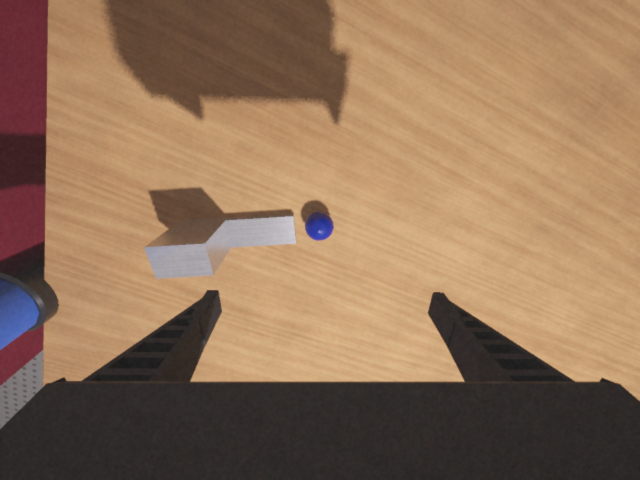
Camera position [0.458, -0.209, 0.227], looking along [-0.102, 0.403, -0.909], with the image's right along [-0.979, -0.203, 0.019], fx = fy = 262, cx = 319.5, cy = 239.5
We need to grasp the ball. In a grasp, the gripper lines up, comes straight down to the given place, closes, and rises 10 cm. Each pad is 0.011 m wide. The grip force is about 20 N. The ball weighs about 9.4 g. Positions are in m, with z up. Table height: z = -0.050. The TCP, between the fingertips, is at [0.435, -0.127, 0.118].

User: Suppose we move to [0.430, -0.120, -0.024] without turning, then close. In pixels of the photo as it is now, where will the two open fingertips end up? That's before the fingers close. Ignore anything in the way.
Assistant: [271, 219] and [376, 221]

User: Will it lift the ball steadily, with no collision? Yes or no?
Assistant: No
